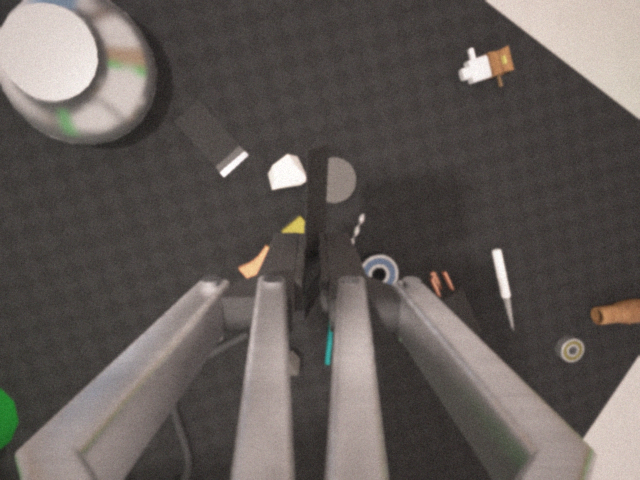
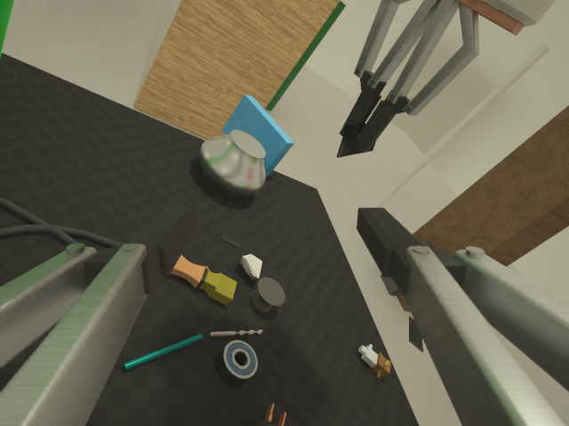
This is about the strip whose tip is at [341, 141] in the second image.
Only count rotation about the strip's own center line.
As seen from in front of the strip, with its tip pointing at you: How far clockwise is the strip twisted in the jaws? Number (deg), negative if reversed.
-15
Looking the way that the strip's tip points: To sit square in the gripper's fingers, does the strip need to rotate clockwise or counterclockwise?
counterclockwise
